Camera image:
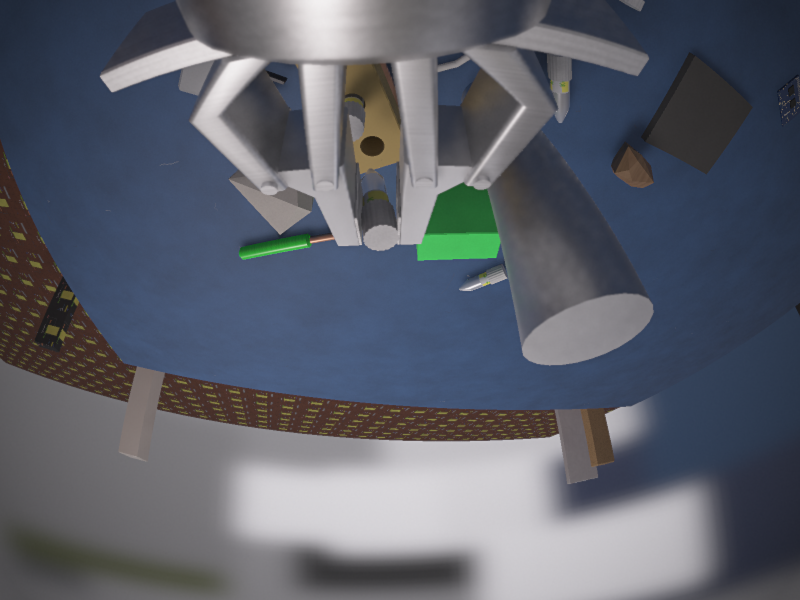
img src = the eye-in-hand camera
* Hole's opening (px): [372, 146]
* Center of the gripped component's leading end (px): [370, 170]
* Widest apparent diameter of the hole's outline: 24 px
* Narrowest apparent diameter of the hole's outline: 20 px
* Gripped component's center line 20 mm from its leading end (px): [375, 198]
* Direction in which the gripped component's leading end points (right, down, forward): [-0.15, -0.81, 0.56]
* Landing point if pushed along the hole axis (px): [371, 144]
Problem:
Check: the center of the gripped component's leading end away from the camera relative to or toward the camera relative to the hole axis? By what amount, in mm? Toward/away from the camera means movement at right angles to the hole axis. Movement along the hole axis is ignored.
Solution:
Toward, 0.8 mm
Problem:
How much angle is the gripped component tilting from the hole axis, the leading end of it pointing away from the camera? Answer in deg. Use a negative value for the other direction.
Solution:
+1.0
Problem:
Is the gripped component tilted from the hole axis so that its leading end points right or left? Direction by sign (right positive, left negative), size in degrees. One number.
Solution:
-6.5
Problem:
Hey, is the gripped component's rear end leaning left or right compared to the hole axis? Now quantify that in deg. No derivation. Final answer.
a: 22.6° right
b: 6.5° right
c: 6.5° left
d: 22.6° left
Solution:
b
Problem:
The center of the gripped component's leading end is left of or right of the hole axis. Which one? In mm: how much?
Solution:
Left, 0.3 mm
